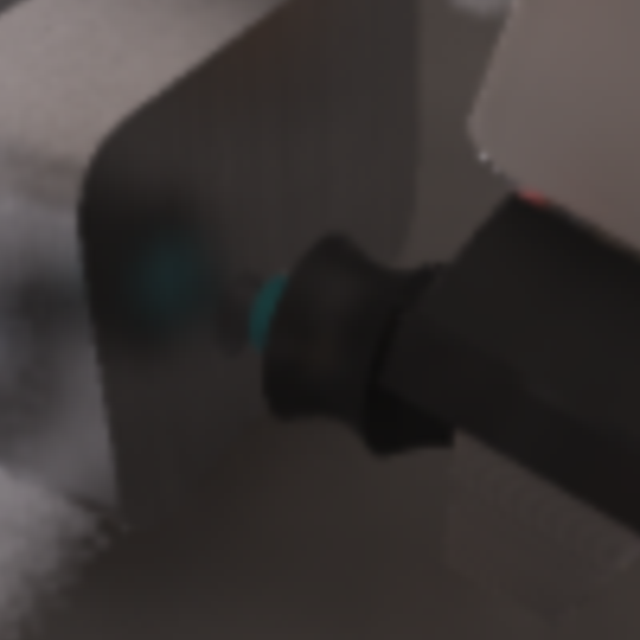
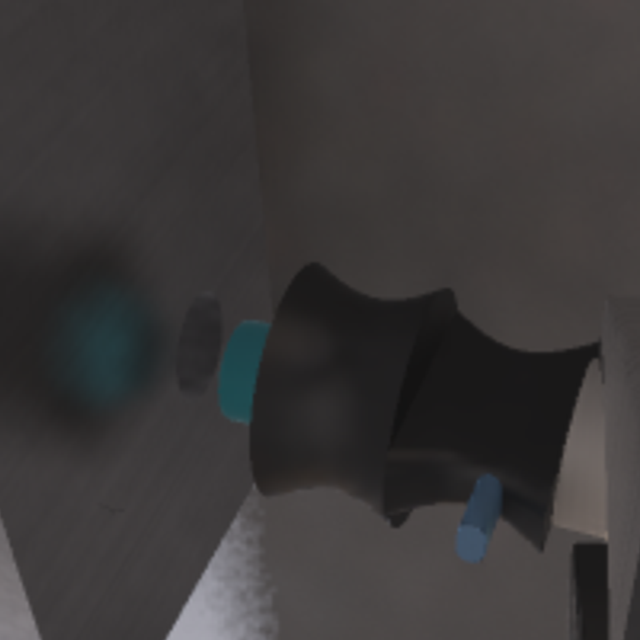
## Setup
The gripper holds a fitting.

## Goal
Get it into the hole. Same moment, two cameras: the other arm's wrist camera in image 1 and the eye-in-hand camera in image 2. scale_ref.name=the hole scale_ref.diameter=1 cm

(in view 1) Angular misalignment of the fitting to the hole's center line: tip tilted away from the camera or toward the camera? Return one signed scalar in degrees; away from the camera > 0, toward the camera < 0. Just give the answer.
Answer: 1
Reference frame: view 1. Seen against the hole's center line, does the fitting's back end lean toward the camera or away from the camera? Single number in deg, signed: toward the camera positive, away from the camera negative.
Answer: 1
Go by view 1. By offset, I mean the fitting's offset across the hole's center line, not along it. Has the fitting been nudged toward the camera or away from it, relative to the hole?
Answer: Toward it
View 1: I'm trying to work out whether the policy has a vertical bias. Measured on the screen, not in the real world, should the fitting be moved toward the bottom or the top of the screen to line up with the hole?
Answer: Bottom
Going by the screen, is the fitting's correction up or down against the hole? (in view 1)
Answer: The correction is down on the screen.
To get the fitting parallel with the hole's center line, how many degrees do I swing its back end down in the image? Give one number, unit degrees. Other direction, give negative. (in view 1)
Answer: -1
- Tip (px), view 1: (271, 312)
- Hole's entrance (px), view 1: (238, 315)
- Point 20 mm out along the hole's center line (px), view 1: (402, 368)
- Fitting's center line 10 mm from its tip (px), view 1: (352, 340)
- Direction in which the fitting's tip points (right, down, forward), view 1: [-0.87, -0.31, 0.38]
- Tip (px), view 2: (237, 369)
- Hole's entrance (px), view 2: (200, 347)
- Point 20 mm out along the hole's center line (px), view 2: (412, 387)
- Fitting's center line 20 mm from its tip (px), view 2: (456, 416)
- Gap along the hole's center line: 0.44 cm
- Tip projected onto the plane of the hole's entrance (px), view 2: (192, 360)
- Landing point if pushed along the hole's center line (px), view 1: (236, 301)
